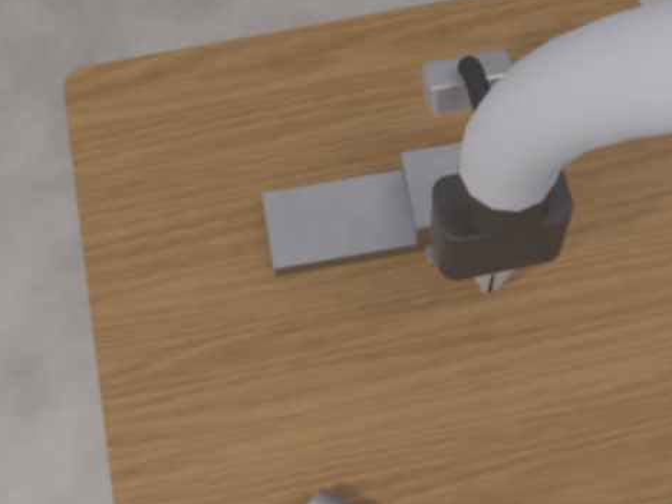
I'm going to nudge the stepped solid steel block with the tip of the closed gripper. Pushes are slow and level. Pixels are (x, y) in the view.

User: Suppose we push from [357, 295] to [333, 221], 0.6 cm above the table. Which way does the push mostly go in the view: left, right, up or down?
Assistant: up

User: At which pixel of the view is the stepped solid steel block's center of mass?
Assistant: [396, 208]

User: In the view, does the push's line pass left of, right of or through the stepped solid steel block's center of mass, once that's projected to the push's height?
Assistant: Left of it

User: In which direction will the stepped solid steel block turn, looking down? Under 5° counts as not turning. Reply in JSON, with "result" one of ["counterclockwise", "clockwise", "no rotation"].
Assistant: {"result": "clockwise"}
